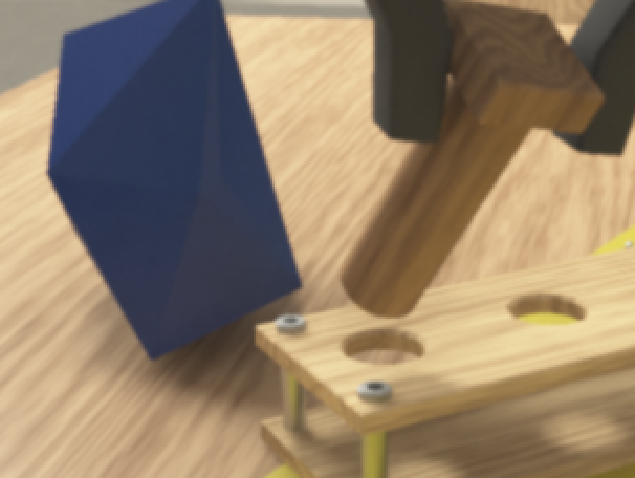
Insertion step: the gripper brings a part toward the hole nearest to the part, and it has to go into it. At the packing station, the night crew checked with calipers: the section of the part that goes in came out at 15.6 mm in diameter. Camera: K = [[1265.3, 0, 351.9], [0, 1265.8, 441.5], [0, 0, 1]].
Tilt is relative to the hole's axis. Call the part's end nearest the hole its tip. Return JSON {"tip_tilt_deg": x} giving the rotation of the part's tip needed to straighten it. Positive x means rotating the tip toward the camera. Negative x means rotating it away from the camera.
{"tip_tilt_deg": 21}
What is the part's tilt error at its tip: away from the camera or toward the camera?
The tip is off by 21° away from the camera.
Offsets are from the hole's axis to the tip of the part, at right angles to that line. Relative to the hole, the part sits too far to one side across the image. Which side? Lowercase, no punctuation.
left
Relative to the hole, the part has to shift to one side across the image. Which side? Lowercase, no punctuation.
right
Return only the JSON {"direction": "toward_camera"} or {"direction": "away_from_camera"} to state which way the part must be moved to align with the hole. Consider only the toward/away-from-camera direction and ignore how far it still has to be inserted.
{"direction": "away_from_camera"}
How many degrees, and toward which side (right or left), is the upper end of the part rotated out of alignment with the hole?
25° to the right
